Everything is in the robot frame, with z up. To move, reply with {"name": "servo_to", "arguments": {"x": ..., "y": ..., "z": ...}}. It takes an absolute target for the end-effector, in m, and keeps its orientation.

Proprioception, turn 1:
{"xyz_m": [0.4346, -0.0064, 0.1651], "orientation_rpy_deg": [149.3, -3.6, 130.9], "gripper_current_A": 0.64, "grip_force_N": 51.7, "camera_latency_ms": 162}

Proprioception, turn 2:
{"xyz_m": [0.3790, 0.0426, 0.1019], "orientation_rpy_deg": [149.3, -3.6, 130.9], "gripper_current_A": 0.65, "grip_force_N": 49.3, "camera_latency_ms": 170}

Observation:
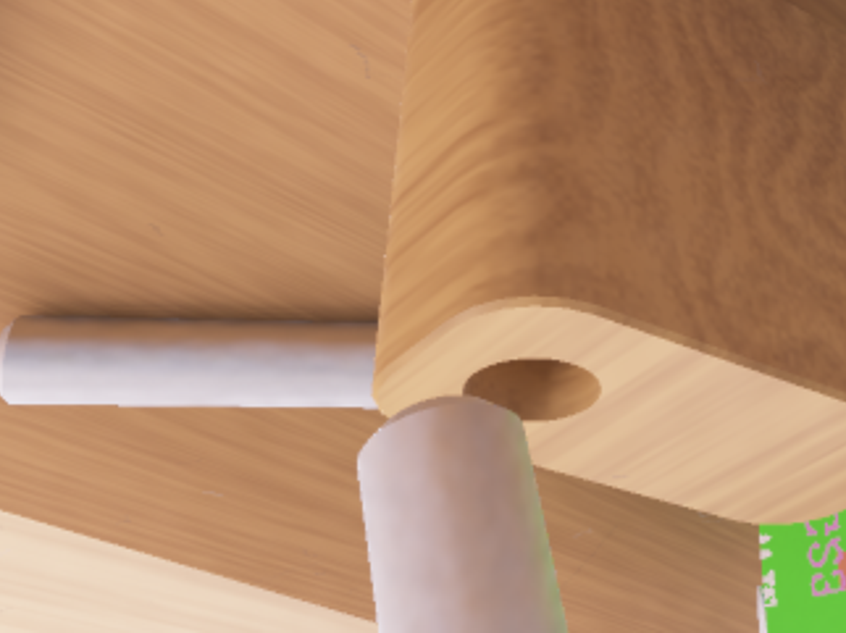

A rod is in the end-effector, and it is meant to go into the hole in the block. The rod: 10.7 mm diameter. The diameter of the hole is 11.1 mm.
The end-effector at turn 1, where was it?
[0.4346, -0.0064, 0.1651]
